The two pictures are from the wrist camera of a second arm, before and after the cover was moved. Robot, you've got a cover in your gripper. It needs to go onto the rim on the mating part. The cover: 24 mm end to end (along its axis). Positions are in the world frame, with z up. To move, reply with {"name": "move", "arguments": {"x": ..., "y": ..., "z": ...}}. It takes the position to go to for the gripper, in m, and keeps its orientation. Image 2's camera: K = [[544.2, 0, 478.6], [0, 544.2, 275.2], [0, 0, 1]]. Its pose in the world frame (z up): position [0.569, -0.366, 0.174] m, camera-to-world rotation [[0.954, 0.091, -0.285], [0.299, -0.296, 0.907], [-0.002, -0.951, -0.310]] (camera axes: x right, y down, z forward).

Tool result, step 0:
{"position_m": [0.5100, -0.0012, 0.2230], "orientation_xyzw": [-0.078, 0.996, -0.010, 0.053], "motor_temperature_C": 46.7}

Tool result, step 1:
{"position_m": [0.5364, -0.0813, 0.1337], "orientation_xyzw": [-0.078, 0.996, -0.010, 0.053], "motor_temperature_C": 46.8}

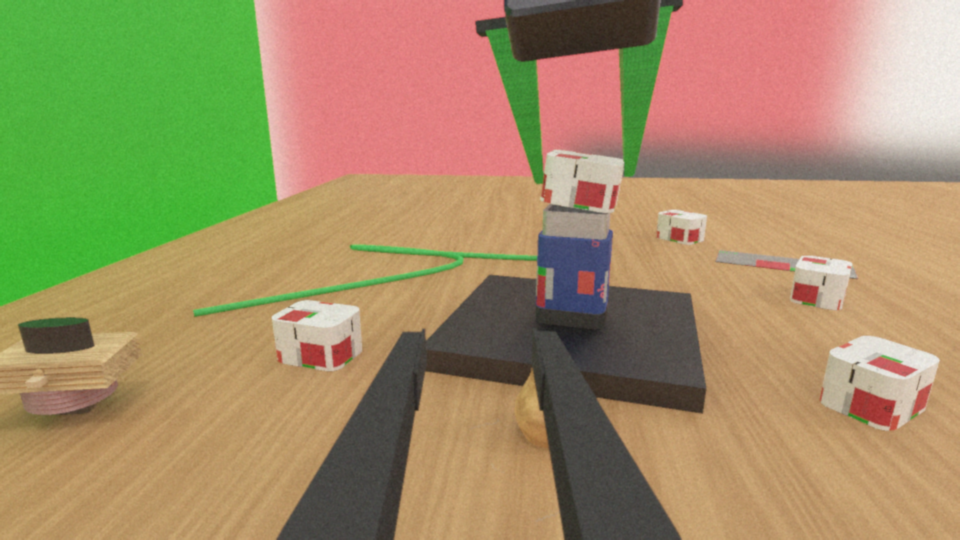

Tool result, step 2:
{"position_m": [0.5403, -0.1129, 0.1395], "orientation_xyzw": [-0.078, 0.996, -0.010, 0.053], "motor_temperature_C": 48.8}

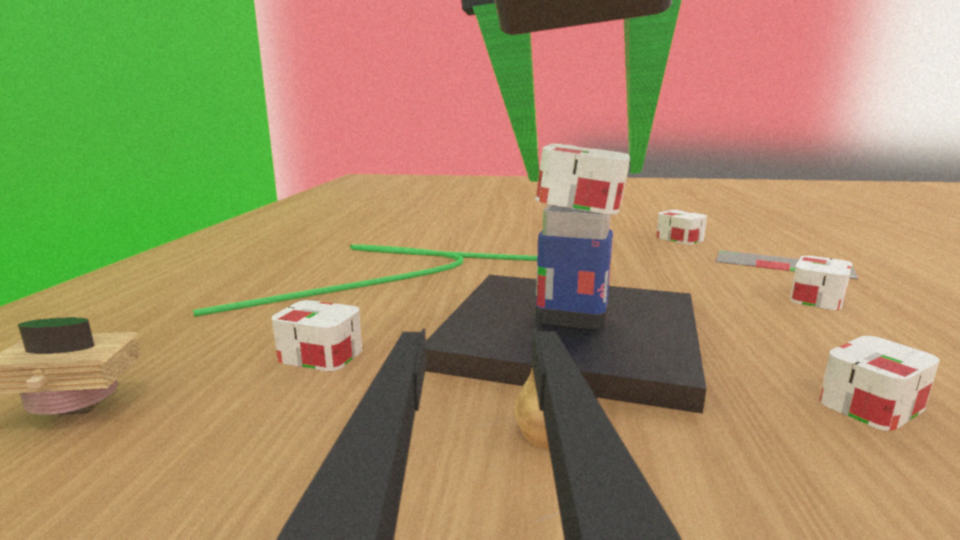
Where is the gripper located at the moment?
[0.5403, -0.1129, 0.1395]
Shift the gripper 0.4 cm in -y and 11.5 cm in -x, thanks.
{"name": "move", "arguments": {"x": 0.4253, "y": -0.1169, "z": 0.1395}}
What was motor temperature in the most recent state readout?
48.8 C
